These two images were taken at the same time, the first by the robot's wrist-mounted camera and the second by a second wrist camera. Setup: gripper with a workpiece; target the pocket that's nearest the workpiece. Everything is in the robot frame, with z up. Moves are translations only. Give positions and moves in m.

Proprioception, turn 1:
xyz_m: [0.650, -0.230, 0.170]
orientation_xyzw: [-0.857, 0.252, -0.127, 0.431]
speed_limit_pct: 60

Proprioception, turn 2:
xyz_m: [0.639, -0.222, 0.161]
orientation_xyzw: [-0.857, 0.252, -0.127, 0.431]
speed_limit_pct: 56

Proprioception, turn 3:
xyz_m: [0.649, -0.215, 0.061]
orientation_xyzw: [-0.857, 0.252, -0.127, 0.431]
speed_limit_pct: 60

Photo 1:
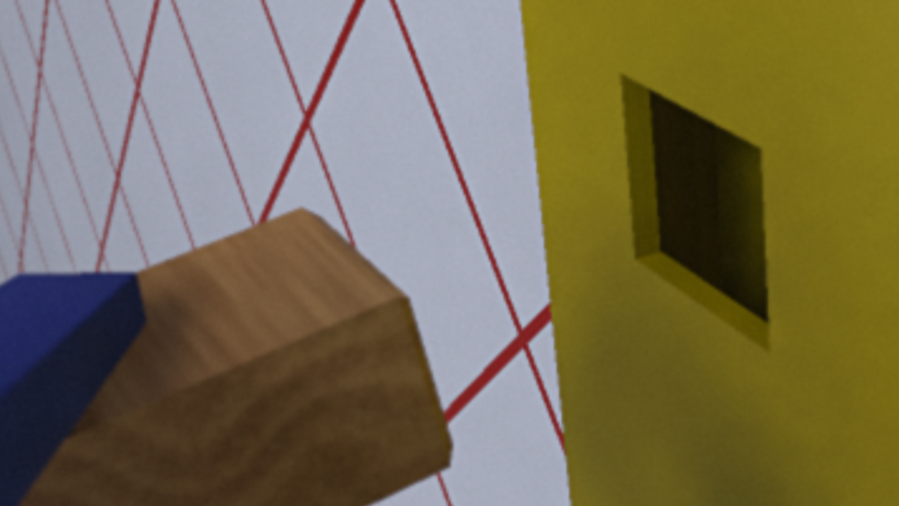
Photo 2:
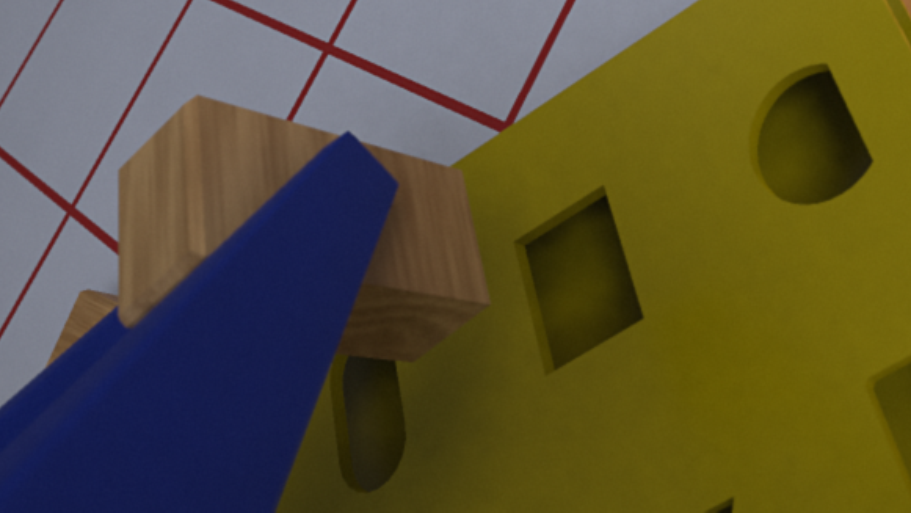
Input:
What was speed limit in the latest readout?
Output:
60%

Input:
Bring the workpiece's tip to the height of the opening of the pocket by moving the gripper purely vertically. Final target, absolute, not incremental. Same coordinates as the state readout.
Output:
[0.649, -0.215, 0.037]

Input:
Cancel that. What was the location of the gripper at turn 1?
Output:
[0.650, -0.230, 0.170]
